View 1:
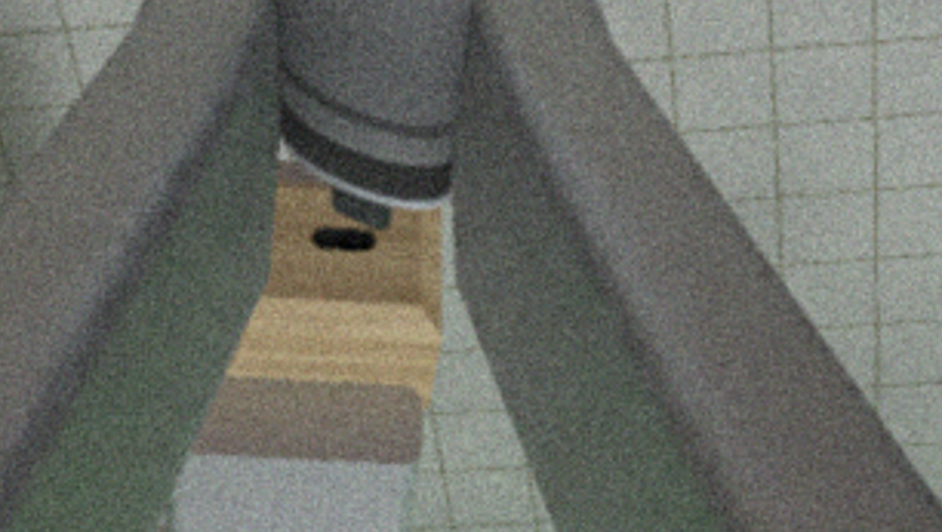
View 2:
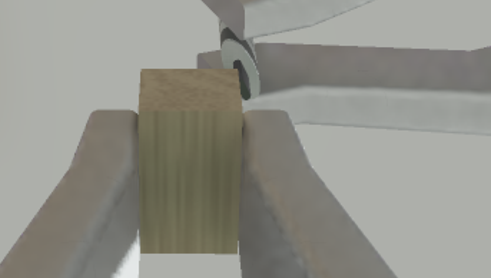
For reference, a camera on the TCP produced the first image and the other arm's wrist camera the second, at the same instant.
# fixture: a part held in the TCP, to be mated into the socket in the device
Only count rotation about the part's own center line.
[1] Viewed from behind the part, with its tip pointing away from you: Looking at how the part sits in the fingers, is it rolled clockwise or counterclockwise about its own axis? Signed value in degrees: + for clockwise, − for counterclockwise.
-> 25
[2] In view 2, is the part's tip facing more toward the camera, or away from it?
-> toward
